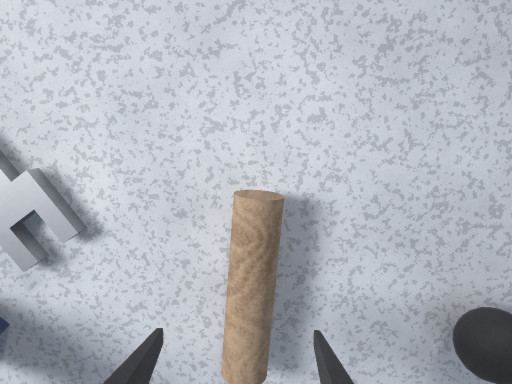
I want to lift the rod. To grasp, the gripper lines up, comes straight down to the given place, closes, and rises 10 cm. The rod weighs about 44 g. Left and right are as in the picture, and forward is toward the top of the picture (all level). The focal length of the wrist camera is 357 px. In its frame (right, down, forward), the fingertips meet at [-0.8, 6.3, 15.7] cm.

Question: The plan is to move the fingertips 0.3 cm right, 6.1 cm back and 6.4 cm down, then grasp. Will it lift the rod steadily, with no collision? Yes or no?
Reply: Yes

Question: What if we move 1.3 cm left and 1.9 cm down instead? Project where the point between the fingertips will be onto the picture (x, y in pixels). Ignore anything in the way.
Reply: [214, 313]

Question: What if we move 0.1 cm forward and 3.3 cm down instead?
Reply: [242, 297]

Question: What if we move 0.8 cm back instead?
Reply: [238, 352]

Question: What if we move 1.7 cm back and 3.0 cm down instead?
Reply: [242, 331]
